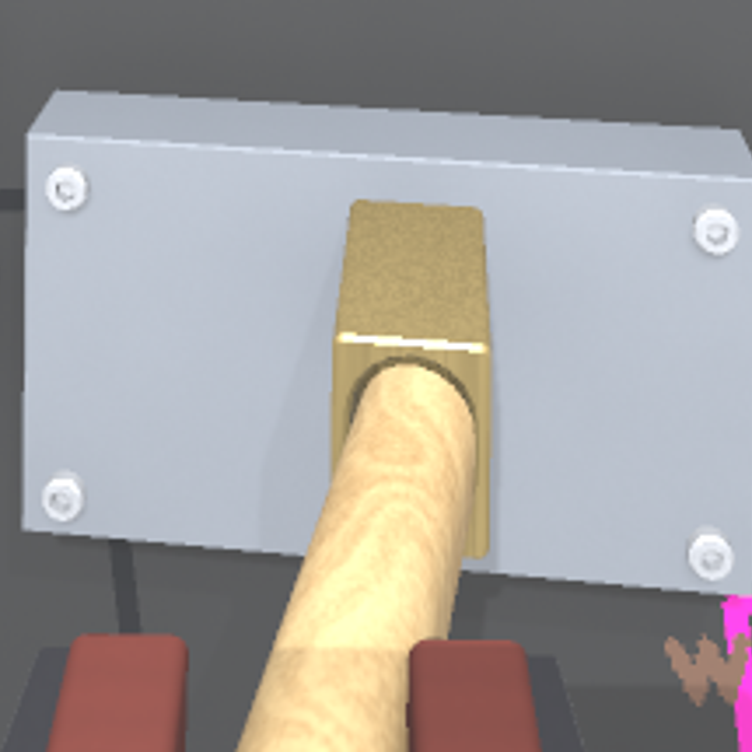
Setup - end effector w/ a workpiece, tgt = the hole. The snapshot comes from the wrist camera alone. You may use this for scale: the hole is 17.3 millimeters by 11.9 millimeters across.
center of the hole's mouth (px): [410, 449]
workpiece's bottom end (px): [415, 456]
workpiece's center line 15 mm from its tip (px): [377, 597]
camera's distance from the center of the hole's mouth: 14.0 cm
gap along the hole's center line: 1.4 mm
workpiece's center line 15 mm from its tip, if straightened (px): [411, 611]
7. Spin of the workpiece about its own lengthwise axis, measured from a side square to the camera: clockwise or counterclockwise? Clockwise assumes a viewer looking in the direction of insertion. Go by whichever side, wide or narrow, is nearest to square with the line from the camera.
counterclockwise
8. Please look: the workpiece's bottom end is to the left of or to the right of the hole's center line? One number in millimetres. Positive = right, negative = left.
0.5
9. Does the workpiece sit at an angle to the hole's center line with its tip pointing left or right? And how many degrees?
right, 11°
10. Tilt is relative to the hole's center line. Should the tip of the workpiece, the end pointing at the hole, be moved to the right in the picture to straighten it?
No
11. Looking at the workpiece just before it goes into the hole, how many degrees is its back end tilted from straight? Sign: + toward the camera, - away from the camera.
+2°
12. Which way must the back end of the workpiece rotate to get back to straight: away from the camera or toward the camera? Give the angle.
Away from the camera, 2°
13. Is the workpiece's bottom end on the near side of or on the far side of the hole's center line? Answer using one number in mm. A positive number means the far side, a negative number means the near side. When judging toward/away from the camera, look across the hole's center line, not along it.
-0.6
